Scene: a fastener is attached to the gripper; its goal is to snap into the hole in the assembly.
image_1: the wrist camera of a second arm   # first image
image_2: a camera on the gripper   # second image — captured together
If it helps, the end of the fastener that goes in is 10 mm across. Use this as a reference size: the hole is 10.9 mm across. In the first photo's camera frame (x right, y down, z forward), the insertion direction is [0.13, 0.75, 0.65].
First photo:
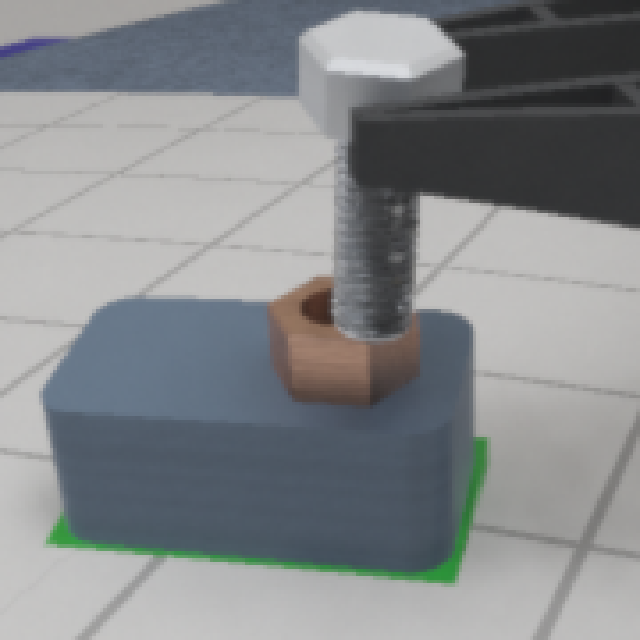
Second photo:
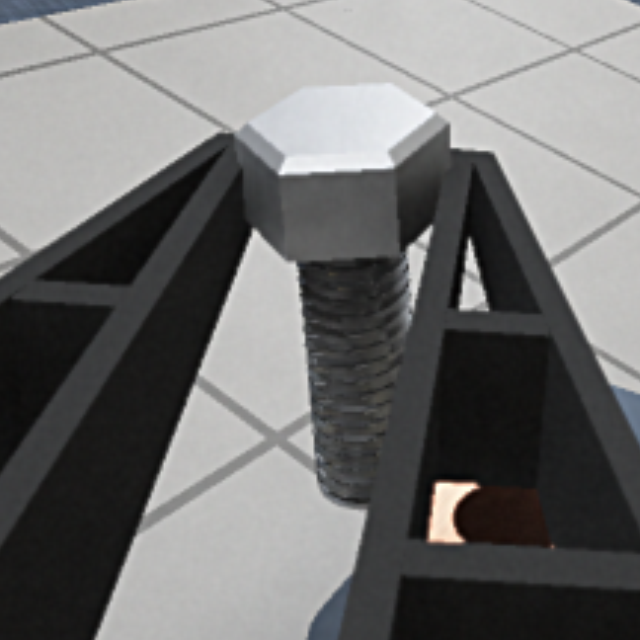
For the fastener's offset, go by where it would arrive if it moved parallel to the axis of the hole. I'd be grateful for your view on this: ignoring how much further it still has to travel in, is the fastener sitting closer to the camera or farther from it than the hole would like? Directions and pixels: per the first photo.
closer
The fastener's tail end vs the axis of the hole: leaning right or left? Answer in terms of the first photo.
right
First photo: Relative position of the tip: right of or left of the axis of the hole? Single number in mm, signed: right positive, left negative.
3.9
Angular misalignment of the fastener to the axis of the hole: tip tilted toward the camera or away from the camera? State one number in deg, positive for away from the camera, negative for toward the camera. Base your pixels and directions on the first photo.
6
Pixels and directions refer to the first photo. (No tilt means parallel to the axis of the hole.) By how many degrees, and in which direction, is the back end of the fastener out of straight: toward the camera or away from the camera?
6°, toward the camera
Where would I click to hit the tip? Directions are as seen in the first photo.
(372, 321)
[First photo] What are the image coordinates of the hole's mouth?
(341, 306)
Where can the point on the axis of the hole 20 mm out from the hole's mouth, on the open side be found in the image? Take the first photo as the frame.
(330, 165)
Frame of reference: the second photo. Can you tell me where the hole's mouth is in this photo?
(508, 519)
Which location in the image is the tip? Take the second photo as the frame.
(369, 475)
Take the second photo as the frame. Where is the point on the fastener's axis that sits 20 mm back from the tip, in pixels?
(355, 294)
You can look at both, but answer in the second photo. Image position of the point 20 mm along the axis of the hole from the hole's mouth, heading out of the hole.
(527, 340)
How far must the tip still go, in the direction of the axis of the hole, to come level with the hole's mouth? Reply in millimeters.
4.7 mm
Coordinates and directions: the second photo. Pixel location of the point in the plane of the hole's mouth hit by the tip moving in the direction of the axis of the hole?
(367, 516)
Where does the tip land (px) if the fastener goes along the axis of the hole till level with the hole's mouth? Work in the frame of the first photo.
(374, 354)
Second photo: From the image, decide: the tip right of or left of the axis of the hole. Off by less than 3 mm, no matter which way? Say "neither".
left
